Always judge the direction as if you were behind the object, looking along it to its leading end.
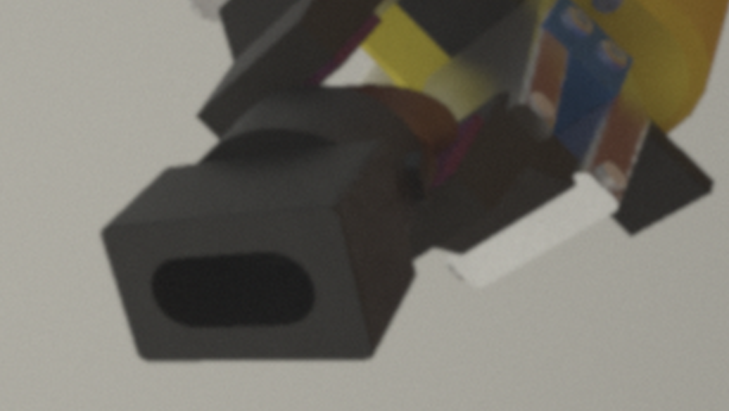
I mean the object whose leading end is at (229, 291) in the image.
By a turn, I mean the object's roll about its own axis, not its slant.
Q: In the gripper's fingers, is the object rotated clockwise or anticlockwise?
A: Anticlockwise
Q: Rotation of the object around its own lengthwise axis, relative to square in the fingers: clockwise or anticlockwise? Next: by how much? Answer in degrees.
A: 31° anticlockwise
